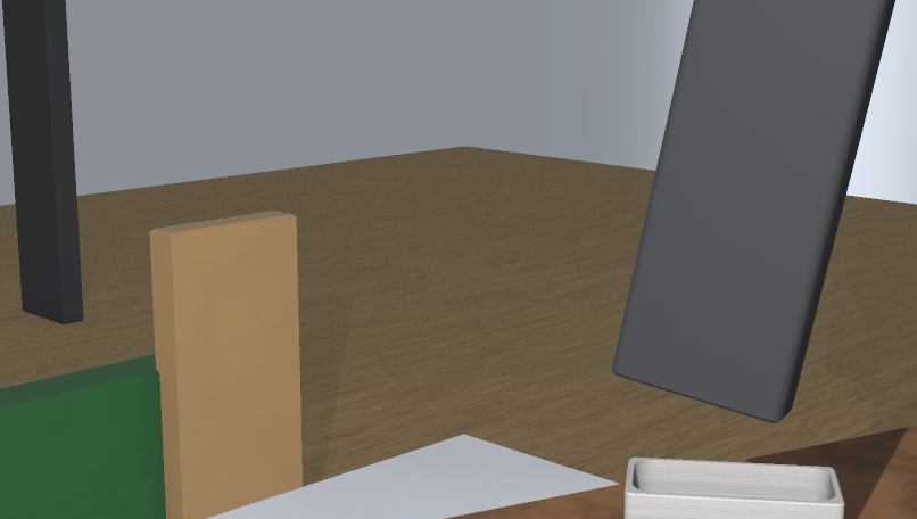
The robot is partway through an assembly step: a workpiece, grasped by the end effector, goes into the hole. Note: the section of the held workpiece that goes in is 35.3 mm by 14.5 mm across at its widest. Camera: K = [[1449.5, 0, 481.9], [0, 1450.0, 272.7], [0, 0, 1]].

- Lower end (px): (700, 391)
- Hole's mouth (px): (732, 479)
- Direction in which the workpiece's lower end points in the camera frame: [-0.19, 0.96, 0.23]
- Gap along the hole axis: 17.9 mm
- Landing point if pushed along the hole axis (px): (697, 475)
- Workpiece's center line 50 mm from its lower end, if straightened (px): (710, 144)

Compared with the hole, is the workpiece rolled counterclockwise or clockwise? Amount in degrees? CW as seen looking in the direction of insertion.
Clockwise, 16 deg

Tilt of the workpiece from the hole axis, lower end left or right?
Left

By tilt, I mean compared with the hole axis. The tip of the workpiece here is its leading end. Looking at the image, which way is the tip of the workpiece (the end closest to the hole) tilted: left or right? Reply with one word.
left

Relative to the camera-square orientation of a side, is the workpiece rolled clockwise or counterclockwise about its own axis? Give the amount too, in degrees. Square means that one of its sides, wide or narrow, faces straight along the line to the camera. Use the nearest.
Clockwise, 12 deg

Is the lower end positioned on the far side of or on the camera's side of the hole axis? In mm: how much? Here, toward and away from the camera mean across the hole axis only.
Far side, 1.0 mm
